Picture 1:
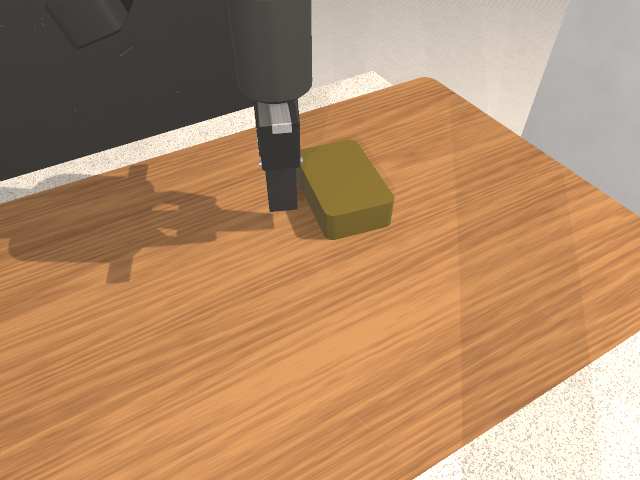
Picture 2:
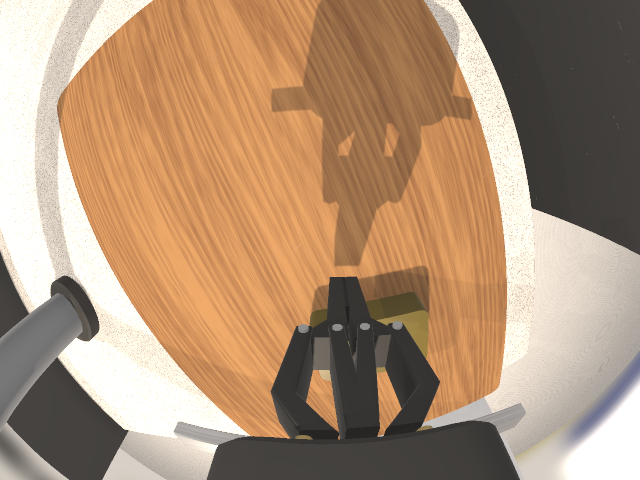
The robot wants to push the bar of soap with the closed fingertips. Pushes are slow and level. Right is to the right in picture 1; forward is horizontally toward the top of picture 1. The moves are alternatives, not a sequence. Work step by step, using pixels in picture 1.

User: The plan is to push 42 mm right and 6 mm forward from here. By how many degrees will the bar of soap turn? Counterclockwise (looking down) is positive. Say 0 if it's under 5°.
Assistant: Center of mass: (341, 186)
Path: (282, 203) to (336, 197)
Looking along the push, its line passes 23 mm right of the center of mass.
Pushing on the right turns it counterclockwise.
Answer: 23

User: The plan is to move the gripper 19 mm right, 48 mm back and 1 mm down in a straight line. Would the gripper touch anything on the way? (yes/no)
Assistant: Path of the gripper's tip: (282, 203) to (305, 248)
Height above the table: 22 mm to 21 mm
Nothing is in the way.
Answer: no

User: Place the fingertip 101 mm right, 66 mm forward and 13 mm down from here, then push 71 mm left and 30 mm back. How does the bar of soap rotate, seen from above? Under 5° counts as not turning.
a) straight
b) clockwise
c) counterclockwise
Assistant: Center of mass: (341, 186)
Path: (399, 165) to (320, 186)
Looking along the push, its line passes 12 mm right of the center of mass.
Pushing on the right turns it counterclockwise.
Answer: c
